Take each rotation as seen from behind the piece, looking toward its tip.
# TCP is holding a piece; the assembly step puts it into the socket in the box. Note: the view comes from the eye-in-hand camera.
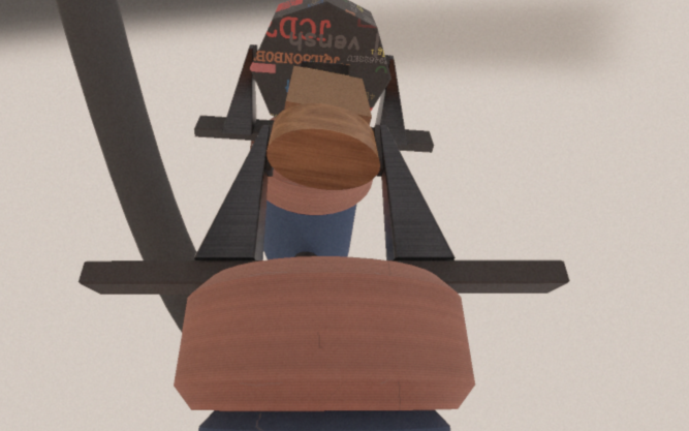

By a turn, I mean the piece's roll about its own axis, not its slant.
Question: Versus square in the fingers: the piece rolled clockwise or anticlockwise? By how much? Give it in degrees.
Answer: clockwise, 11°

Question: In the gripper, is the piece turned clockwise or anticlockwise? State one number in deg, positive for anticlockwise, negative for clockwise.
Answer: -11
